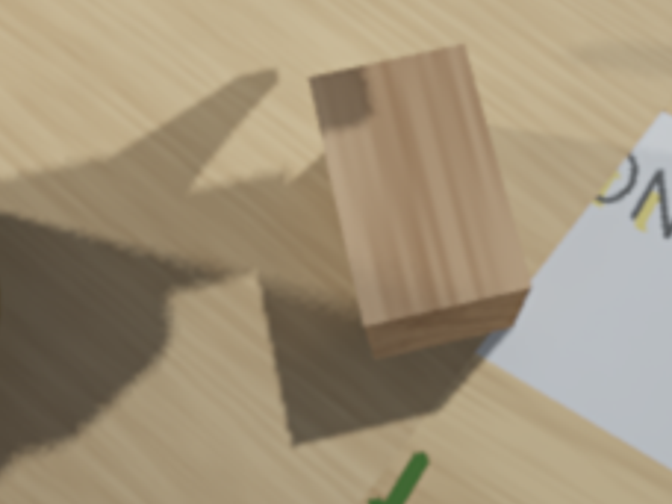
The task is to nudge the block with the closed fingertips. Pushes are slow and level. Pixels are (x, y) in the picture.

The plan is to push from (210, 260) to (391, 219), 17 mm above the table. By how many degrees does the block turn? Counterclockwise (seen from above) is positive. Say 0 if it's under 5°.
0
